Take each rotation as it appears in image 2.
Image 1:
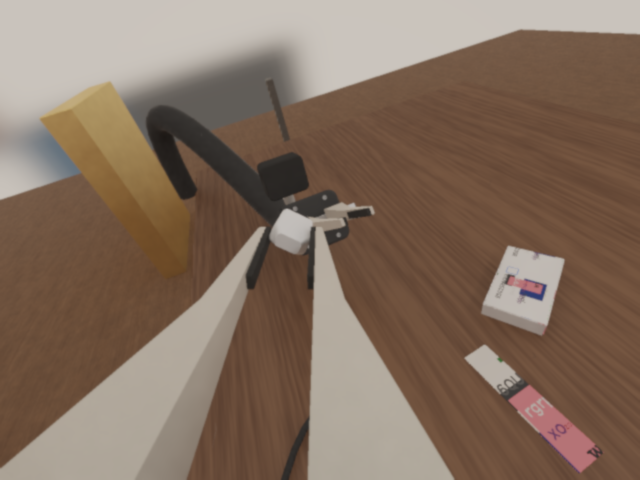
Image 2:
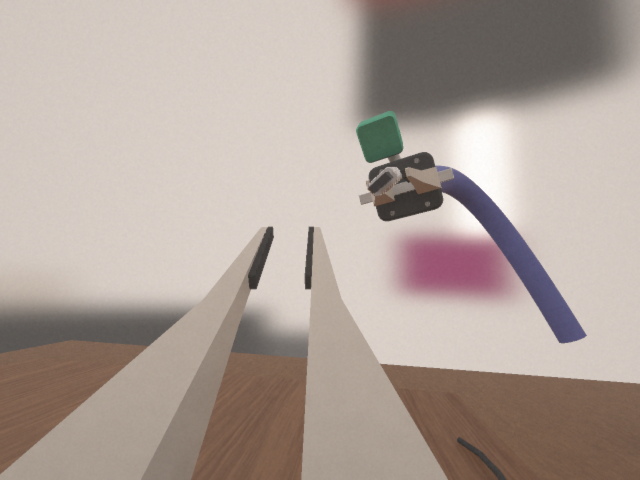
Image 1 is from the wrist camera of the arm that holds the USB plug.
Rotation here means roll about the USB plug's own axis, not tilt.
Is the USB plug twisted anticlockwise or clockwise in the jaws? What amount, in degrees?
26° anticlockwise
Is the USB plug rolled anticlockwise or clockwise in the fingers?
Anticlockwise
